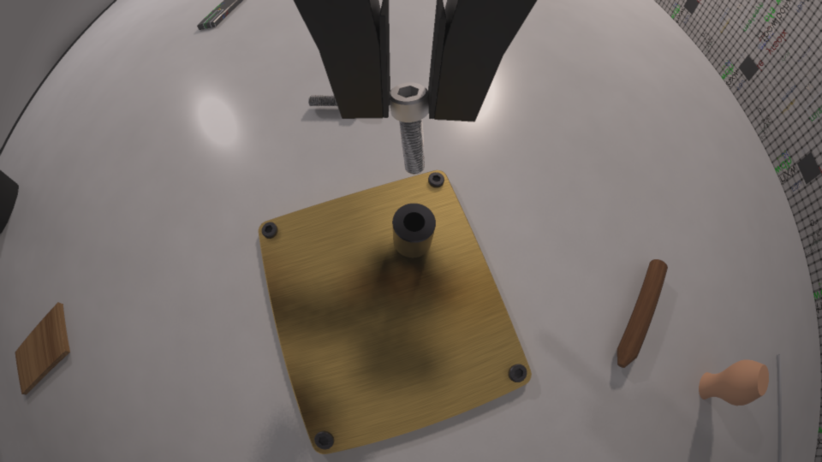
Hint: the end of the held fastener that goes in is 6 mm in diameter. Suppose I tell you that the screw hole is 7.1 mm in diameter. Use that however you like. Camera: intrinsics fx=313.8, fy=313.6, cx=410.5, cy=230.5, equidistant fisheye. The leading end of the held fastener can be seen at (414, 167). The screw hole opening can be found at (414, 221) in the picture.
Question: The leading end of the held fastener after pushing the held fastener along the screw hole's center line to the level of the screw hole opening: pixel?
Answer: (412, 195)
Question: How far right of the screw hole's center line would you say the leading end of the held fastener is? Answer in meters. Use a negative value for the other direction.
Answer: -0.001
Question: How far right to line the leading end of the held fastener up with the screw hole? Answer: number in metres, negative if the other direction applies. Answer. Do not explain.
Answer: +0.001
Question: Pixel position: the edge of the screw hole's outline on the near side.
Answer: (413, 231)
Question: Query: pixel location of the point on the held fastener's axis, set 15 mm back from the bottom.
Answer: (411, 128)
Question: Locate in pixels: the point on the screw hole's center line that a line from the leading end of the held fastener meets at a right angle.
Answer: (416, 196)
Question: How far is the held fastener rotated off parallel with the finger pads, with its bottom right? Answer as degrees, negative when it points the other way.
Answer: +6
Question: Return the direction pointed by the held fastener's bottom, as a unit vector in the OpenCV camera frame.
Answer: [0.07, 0.51, 0.86]
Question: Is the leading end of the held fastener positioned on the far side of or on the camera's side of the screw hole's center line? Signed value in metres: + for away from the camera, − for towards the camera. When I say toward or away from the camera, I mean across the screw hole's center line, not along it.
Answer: +0.010
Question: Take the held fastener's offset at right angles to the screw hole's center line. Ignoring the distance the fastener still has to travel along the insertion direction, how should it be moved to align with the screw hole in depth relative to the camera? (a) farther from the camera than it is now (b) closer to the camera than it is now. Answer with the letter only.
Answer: b
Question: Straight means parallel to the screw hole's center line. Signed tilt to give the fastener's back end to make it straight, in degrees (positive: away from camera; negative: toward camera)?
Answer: -7°
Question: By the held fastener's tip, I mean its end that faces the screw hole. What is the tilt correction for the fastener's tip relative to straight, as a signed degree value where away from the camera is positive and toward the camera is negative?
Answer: +7°
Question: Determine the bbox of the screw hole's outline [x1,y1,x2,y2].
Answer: [403, 212, 425, 231]
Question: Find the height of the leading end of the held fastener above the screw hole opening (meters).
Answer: 0.017
